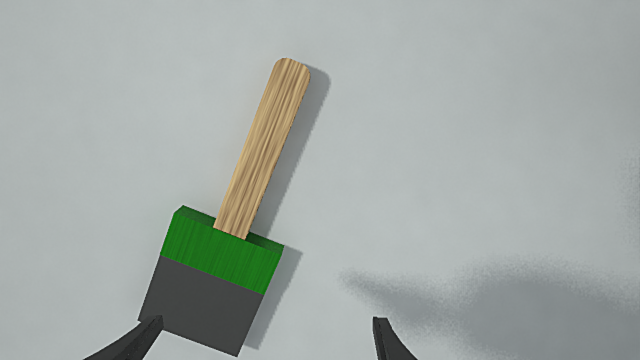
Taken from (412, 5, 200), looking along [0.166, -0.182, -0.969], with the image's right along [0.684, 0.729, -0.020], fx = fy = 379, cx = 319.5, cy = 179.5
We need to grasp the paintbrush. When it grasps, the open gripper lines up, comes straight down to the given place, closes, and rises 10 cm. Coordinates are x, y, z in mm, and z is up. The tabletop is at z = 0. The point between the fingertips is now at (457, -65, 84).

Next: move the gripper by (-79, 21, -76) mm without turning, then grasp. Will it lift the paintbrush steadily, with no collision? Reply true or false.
false
